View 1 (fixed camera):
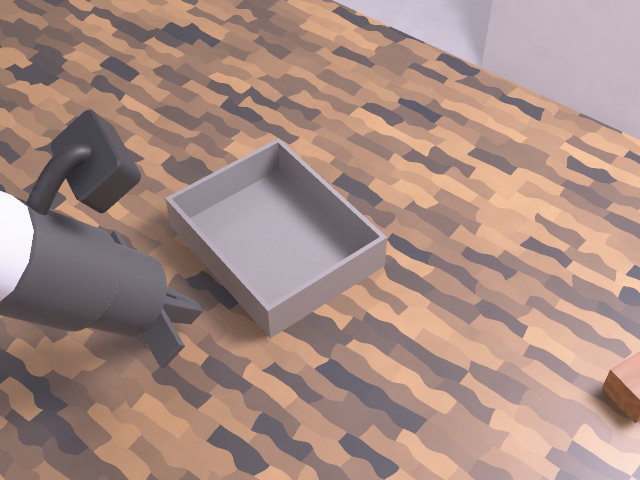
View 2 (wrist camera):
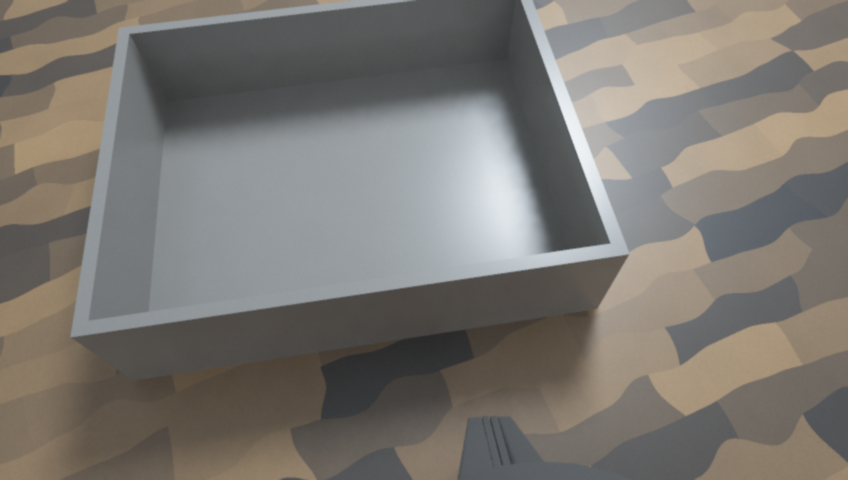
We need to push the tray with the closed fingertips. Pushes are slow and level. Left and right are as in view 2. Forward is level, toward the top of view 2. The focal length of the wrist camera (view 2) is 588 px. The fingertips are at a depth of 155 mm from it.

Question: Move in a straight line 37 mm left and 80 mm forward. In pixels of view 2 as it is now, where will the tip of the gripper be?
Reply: (364, 194)

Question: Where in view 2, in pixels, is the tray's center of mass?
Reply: (349, 173)

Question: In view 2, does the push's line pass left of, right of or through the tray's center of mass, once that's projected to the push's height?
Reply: Through it

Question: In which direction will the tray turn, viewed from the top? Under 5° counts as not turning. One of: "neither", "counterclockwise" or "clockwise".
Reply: neither
